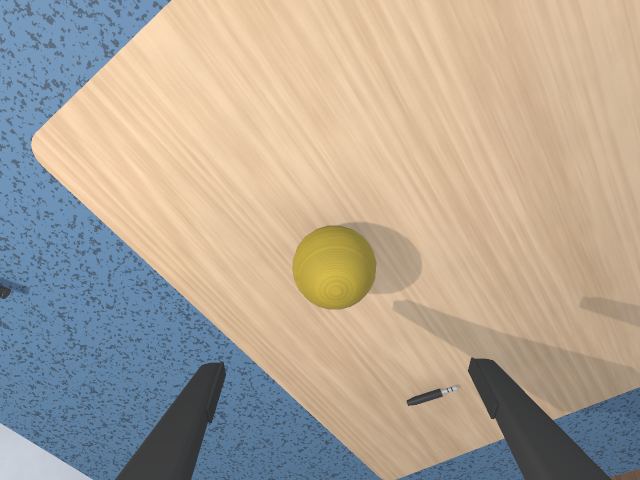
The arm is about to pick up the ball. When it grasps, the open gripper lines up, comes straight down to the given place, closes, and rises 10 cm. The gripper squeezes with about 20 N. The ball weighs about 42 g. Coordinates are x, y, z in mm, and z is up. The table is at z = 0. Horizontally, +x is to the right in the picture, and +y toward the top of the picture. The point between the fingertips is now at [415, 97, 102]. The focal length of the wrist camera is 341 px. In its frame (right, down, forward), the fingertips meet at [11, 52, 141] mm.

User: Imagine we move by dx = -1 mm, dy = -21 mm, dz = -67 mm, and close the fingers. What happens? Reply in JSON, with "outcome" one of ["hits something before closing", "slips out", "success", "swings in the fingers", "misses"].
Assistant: {"outcome": "slips out"}

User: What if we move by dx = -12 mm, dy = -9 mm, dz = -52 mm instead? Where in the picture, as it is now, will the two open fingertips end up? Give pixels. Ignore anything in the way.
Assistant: [228, 306] and [408, 303]

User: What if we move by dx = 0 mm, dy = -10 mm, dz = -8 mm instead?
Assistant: [231, 369] and [458, 366]
